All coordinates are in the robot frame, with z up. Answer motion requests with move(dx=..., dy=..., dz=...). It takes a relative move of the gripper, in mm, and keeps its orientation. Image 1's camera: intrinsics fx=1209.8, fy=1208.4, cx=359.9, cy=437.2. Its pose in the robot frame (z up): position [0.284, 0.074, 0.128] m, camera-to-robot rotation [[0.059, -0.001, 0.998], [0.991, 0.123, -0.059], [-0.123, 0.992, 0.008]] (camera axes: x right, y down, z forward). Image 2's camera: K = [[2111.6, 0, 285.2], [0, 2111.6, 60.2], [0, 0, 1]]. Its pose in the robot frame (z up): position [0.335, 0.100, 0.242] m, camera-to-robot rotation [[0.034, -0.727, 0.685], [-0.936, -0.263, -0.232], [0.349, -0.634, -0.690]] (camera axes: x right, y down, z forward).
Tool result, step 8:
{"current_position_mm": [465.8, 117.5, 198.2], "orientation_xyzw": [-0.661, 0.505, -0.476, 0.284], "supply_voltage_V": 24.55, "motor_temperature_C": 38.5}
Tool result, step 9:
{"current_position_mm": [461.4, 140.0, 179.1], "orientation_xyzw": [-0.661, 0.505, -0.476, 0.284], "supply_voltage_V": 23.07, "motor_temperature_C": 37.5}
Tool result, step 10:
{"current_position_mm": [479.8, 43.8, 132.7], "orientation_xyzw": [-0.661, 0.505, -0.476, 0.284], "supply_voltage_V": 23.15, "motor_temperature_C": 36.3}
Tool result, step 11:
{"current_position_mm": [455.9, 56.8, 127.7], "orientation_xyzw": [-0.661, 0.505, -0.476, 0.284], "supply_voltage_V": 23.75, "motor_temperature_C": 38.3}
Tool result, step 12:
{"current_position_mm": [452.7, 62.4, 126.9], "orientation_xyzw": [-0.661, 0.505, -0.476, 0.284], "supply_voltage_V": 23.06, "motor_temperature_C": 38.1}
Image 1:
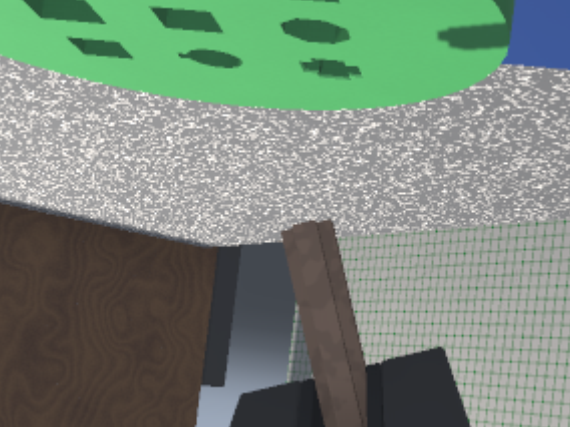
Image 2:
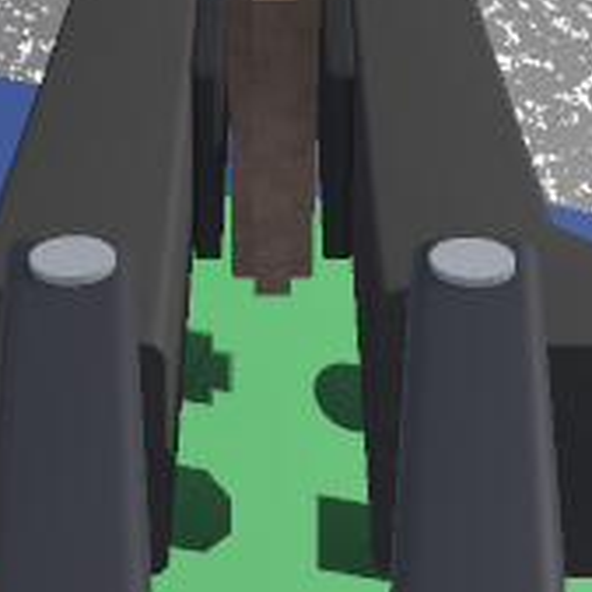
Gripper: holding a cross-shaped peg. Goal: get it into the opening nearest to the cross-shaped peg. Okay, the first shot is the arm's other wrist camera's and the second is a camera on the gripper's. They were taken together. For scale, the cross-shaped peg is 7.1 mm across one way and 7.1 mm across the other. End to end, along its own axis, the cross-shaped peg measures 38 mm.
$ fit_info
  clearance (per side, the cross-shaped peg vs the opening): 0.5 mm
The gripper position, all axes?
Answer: [452.7, 62.4, 126.9]
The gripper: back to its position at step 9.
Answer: move(dx=8.7, dy=77.6, dz=52.2)
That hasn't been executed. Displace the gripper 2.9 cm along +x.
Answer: move(dx=29.0, dy=0.0, dz=0.0)
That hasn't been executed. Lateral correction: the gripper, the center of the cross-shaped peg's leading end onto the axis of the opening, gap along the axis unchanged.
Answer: move(dx=4.2, dy=0.2, dz=0.0)
